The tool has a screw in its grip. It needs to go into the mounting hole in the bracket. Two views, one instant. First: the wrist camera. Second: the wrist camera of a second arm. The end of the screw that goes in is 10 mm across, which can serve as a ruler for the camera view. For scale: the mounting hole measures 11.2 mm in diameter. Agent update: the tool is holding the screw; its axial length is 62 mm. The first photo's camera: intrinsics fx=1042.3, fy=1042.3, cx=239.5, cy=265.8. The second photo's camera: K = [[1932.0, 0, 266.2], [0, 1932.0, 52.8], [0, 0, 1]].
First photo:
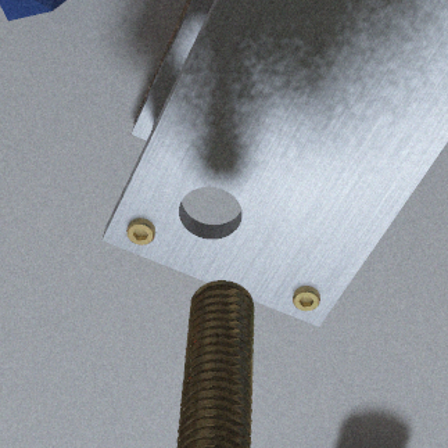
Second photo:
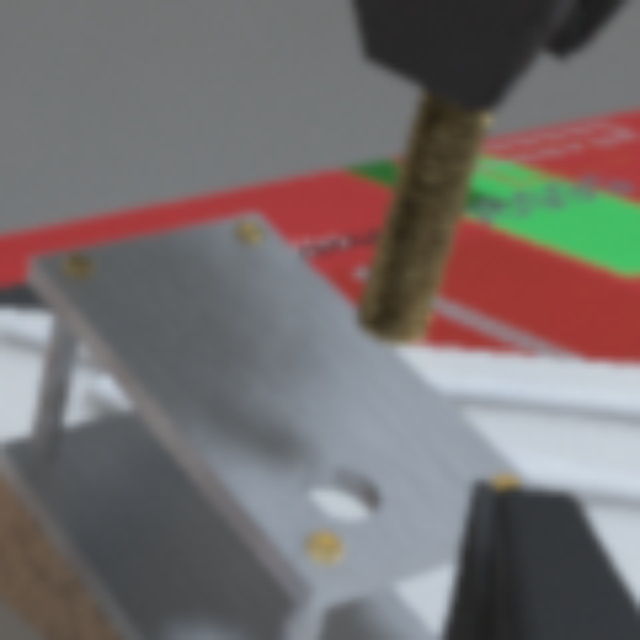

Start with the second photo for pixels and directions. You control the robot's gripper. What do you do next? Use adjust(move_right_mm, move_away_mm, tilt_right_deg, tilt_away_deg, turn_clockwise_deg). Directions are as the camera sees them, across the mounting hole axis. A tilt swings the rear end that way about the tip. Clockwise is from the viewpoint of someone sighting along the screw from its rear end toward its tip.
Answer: adjust(-0.1, -4.1, -1, -2, 0)
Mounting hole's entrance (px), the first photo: (210, 213)
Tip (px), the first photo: (222, 303)
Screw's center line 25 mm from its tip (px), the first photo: (215, 421)
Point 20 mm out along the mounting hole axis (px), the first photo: (200, 284)
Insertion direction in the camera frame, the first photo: [0.06, -0.61, 0.79]
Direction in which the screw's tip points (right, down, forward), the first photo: [0.03, -0.61, 0.79]
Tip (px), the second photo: (389, 326)
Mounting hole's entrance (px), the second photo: (341, 492)
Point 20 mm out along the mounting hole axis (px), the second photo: (373, 377)
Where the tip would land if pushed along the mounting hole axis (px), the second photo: (347, 474)
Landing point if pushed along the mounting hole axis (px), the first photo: (233, 208)
